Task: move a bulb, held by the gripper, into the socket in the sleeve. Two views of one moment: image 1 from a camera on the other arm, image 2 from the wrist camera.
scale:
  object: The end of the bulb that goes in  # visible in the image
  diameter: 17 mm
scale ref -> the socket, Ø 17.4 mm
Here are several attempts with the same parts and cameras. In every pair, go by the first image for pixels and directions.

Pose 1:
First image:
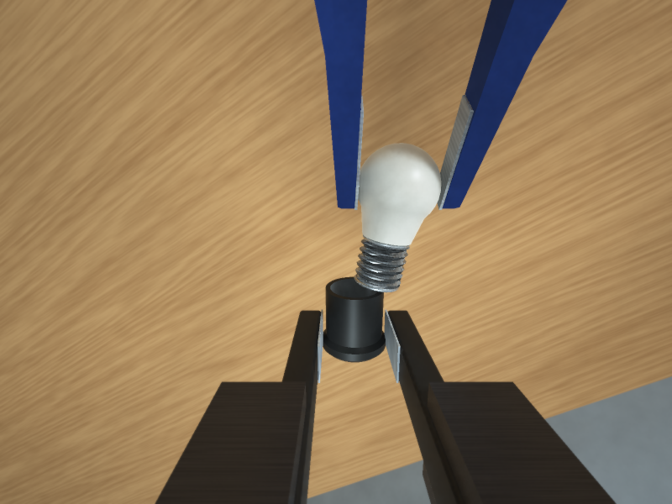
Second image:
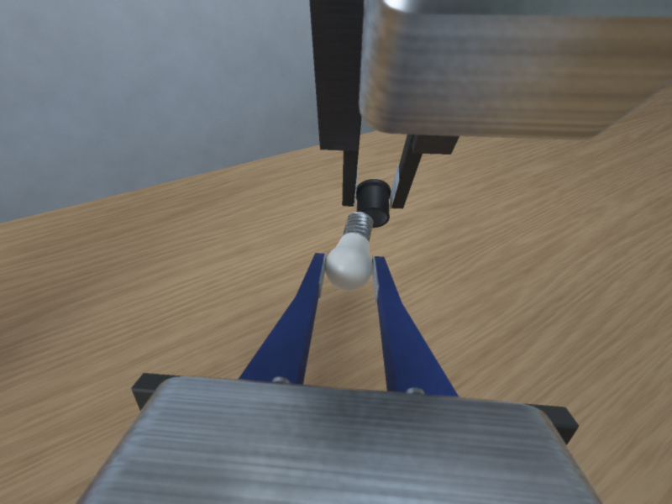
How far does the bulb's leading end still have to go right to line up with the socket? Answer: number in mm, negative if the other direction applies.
-7.7
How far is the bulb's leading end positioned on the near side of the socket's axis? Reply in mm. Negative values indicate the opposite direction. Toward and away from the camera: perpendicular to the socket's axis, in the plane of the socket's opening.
-1.1
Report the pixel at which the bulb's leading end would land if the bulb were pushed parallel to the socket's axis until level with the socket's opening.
[376, 287]

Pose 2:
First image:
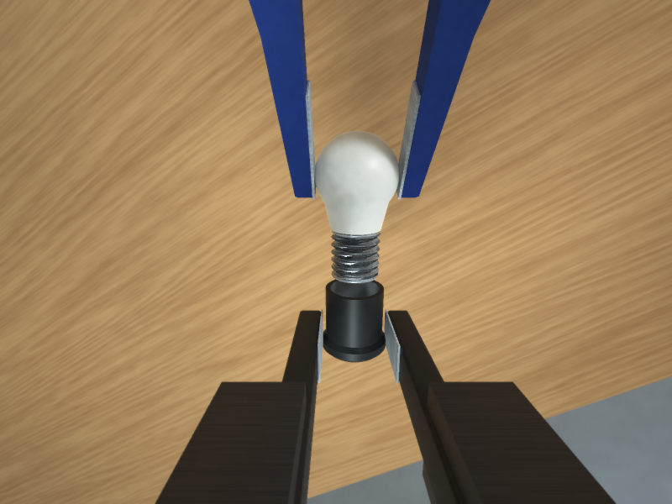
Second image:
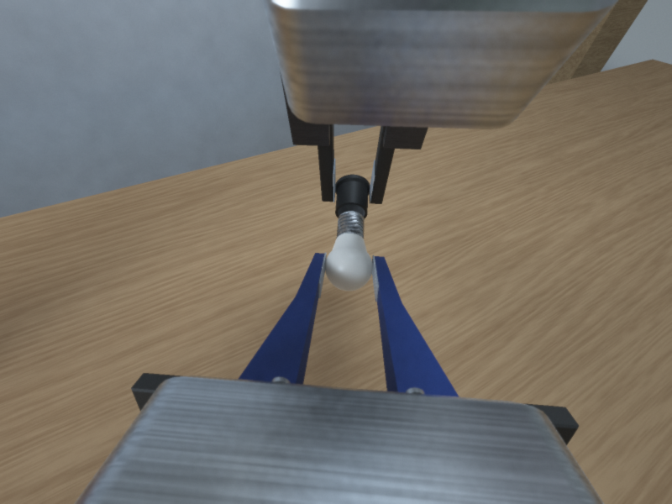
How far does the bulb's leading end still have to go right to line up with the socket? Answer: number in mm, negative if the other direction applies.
0.0
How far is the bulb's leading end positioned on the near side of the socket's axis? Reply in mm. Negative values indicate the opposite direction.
0.0
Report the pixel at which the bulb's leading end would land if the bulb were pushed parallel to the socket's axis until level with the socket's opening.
[354, 287]

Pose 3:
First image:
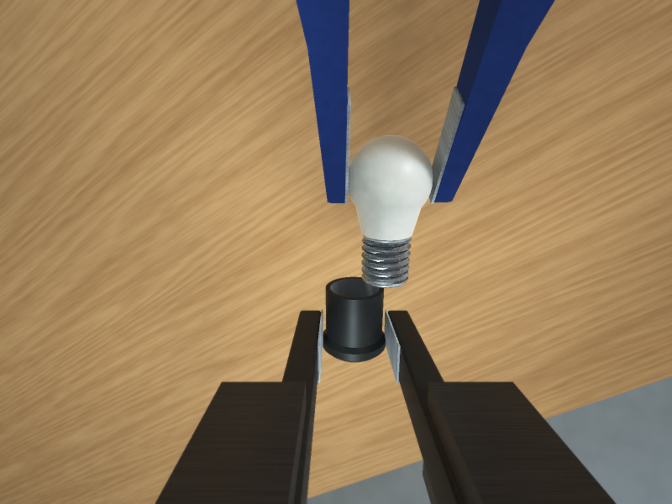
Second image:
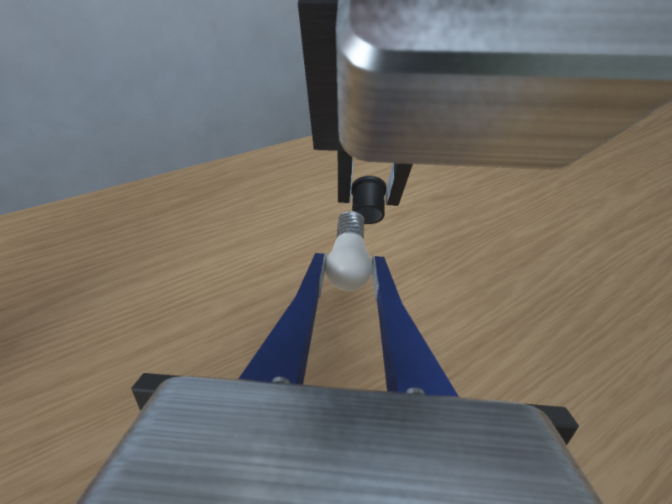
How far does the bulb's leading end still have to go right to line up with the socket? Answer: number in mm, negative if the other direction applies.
-10.5
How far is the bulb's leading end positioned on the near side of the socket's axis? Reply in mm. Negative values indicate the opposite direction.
-1.4
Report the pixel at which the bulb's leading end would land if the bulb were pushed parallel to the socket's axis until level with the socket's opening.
[384, 287]

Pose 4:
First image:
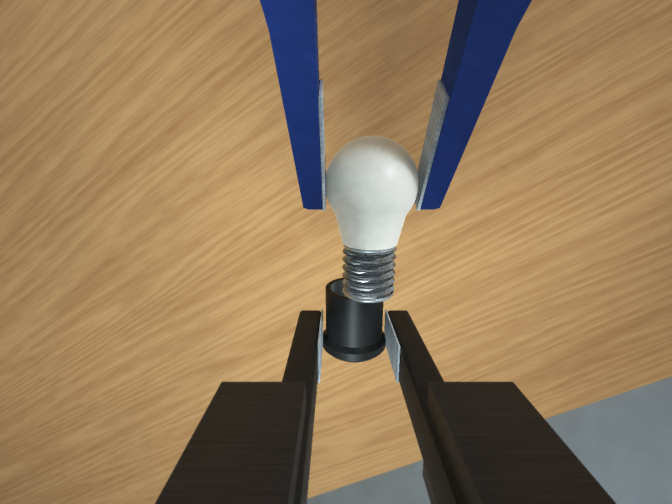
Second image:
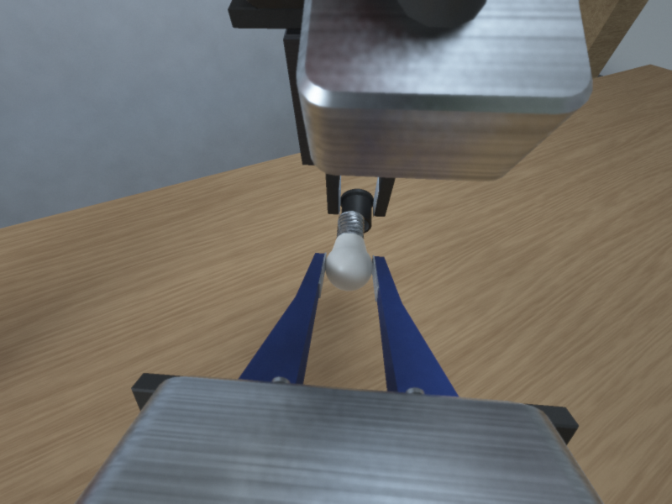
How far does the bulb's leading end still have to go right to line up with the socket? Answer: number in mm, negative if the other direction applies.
-4.6
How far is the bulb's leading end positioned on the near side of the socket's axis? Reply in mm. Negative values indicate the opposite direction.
10.7
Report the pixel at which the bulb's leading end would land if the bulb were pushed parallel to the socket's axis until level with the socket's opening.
[367, 300]
